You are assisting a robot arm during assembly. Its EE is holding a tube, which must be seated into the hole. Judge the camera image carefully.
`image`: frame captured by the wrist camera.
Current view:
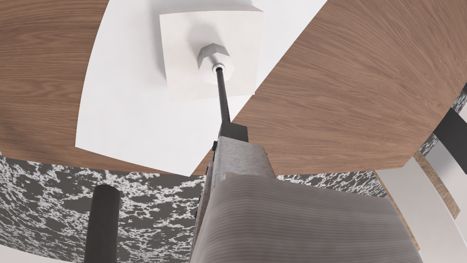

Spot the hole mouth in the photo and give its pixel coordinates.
[219, 70]
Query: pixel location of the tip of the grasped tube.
[219, 72]
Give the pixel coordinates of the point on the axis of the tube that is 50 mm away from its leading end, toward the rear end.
[223, 101]
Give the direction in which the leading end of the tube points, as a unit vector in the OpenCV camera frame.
[-0.11, -0.71, 0.69]
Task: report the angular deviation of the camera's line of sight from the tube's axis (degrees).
29 degrees
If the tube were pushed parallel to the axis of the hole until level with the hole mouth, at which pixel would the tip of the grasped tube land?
[218, 69]
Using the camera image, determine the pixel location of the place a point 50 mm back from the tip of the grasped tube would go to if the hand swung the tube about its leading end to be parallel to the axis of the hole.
[229, 99]
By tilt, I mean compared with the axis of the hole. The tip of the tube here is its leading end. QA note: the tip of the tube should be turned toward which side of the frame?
Left
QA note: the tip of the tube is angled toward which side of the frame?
Right
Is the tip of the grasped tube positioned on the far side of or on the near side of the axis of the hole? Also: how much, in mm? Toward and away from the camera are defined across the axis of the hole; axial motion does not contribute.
near side, 1 mm
